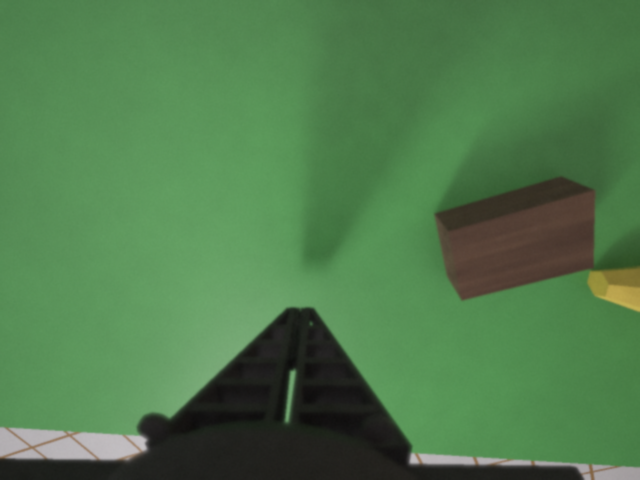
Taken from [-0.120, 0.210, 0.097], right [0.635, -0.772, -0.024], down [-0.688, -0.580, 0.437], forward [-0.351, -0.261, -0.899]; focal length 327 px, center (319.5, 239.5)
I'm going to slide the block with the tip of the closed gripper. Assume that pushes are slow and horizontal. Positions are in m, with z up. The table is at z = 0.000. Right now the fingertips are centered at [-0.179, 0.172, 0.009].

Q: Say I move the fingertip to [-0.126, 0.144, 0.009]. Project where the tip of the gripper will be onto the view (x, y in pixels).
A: [480, 253]

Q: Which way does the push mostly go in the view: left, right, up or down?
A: right

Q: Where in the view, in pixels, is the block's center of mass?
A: [510, 239]

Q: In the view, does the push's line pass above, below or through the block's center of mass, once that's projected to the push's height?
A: Through it

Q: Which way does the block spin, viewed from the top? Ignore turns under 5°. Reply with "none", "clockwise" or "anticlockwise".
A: none

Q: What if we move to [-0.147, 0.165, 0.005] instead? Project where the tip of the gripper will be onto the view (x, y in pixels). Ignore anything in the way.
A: [380, 255]

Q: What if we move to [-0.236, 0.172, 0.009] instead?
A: [211, 400]
